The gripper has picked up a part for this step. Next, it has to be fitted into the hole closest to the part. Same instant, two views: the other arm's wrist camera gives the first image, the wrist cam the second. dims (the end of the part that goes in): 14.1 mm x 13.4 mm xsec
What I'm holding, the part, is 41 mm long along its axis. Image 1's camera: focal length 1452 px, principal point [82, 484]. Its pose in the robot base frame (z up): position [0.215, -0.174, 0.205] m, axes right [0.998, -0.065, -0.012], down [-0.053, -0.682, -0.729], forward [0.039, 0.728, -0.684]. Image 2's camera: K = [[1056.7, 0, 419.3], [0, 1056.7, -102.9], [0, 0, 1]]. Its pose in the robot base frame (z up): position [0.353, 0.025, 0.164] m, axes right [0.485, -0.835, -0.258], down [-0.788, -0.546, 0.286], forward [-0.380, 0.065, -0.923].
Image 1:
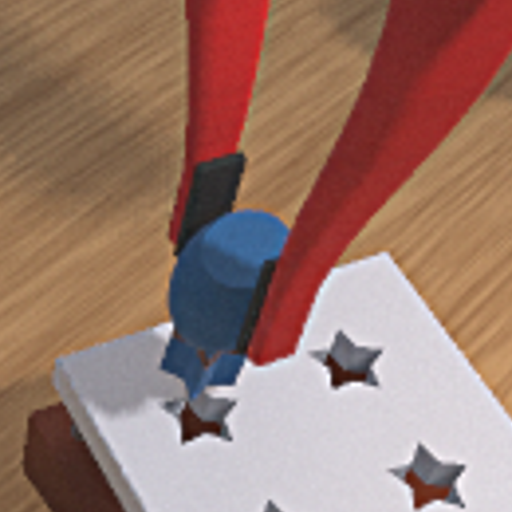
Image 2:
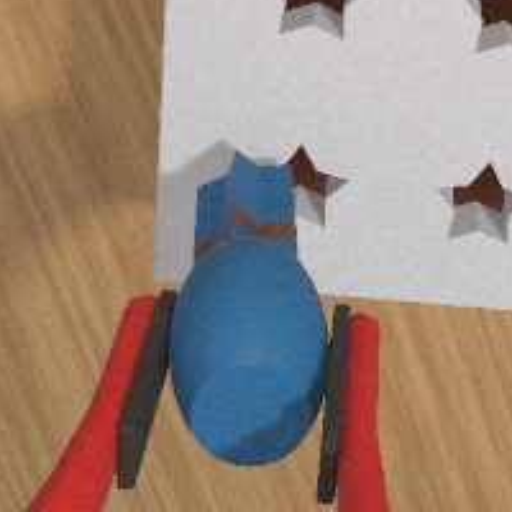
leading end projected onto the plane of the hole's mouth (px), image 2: [251, 171]
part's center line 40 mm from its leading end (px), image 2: [251, 412]
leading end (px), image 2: [248, 186]
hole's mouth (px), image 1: [200, 413]

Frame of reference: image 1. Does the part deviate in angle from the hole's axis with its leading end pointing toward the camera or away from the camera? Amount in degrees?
away, 9 degrees

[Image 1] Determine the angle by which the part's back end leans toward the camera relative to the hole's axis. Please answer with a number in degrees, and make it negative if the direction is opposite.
9
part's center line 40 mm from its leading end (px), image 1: [246, 250]

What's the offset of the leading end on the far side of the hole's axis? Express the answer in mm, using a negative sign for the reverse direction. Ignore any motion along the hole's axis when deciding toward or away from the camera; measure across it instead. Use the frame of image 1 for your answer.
7.0

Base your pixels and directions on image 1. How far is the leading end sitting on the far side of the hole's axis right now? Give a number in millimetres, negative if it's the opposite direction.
7.0
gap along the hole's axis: 3.8 mm
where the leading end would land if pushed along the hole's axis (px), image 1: [194, 380]
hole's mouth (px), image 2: [297, 189]
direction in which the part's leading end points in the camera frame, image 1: [-0.12, 0.39, 0.91]
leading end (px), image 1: [197, 367]

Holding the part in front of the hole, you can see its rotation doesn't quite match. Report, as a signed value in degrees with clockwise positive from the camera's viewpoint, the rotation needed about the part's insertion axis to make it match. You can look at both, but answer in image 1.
+17 degrees

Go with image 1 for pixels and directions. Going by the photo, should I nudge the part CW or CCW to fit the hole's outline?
Nudge it 17° CW.

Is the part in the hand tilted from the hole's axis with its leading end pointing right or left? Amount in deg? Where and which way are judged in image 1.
left, 3 degrees

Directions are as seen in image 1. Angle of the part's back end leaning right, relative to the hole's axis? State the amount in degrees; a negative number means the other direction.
3

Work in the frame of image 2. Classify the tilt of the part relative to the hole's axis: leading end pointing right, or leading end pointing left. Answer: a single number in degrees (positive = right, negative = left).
-9

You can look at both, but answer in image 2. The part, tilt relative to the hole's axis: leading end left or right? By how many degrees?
left, 9 degrees

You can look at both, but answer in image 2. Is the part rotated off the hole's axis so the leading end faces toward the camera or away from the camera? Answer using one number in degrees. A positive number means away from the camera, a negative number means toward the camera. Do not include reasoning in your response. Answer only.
-3
